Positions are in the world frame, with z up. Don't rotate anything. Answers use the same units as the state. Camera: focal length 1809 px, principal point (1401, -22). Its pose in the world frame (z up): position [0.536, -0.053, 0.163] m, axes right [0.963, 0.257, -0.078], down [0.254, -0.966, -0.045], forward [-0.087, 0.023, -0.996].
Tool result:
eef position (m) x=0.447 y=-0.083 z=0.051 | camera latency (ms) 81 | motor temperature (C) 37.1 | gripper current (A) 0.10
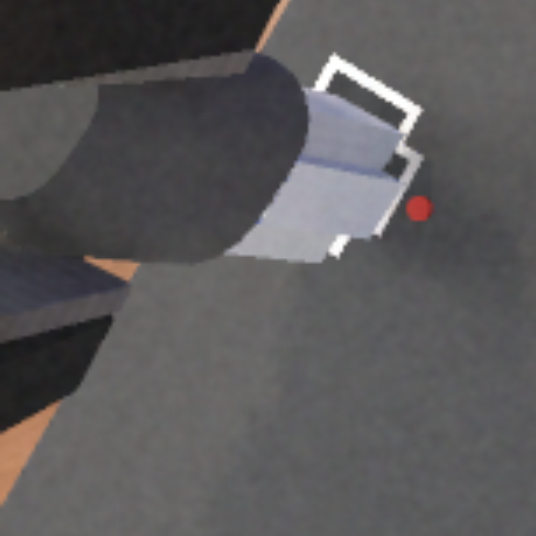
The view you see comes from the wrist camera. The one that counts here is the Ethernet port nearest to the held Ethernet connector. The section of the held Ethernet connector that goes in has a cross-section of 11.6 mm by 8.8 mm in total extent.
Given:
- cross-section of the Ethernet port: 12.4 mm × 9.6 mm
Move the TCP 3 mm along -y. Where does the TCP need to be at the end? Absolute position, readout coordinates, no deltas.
x=0.447 y=-0.086 z=0.051
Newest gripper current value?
0.10 A
